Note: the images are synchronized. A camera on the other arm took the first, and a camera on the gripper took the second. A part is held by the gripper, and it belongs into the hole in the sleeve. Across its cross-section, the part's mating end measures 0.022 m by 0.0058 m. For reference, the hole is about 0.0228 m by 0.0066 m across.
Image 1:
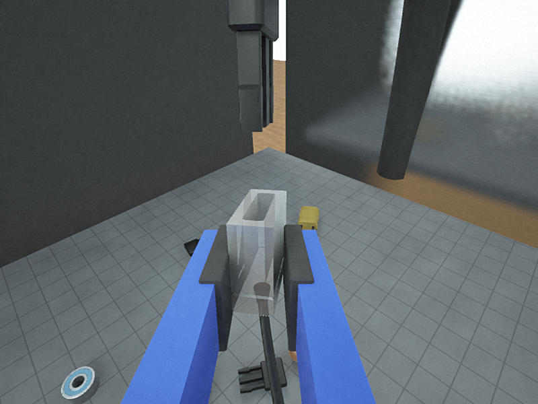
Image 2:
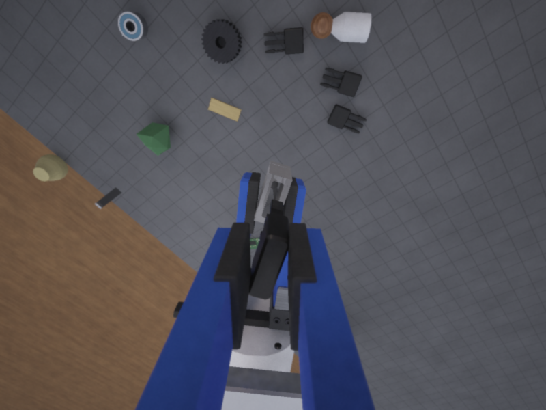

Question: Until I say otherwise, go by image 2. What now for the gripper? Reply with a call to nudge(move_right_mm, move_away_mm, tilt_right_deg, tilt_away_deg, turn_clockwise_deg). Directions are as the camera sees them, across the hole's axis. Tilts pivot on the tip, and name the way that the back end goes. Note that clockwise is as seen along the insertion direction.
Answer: nudge(0.0, -0.1, 0, 0, 0)
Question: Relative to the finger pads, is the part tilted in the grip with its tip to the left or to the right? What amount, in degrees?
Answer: 0°
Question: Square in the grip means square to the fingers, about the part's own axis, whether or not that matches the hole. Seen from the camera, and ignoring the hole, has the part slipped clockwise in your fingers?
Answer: Yes
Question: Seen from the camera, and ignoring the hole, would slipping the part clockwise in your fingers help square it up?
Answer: No
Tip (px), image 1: x=258, y=126
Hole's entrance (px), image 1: x=260, y=205
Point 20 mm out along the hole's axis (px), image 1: x=259, y=144
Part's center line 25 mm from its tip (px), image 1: x=256, y=28
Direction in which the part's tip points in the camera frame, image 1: [0.01, 0.92, 0.38]
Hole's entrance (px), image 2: x=272, y=200
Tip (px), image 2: x=271, y=218
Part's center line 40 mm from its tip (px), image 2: x=268, y=262
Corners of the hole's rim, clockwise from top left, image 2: x=273, y=180, x=284, y=184, x=272, y=220, x=261, y=216
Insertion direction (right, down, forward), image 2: [0.02, -0.35, 0.94]
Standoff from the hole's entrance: 25.3 mm
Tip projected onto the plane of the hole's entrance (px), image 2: x=272, y=201
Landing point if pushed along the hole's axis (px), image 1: x=260, y=205
